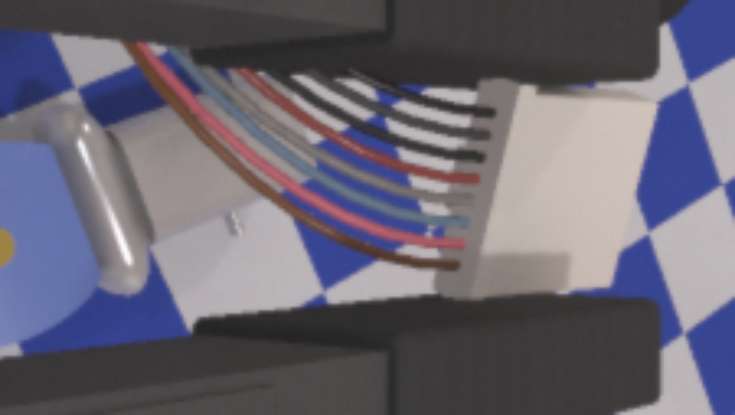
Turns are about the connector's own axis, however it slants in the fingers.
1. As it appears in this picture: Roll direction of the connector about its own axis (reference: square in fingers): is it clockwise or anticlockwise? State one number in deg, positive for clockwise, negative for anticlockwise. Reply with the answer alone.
+19
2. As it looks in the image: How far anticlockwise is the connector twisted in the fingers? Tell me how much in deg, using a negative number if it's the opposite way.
-19
